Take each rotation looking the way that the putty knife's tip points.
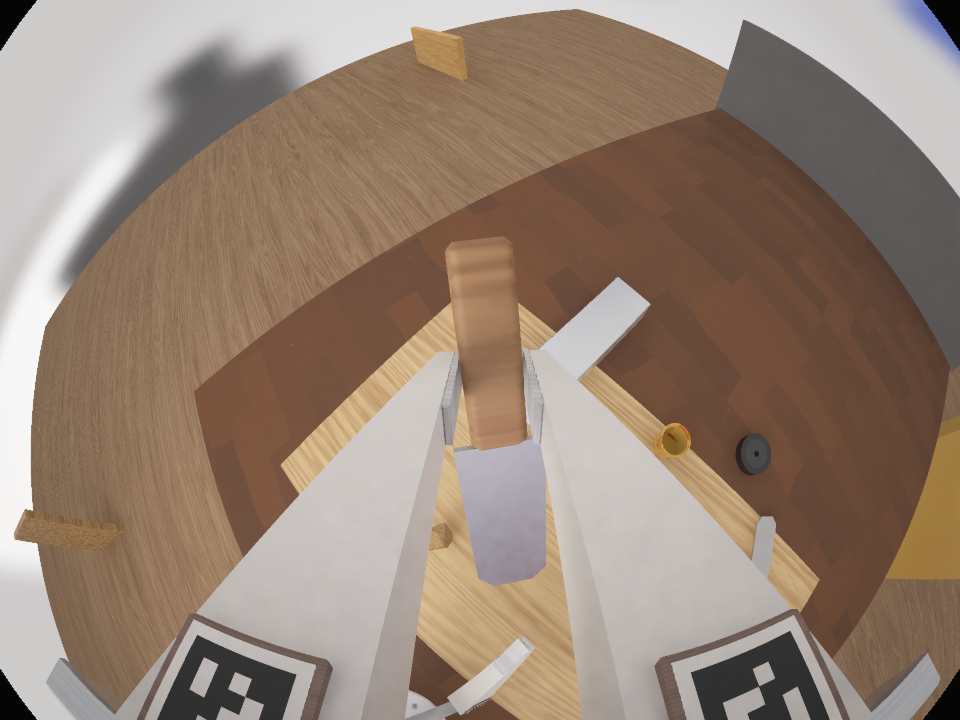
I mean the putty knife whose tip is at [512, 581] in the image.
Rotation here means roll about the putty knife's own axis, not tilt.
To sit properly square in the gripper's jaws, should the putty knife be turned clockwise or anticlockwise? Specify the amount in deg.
clockwise, 9°
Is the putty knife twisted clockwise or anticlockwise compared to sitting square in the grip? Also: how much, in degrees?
anticlockwise, 9°
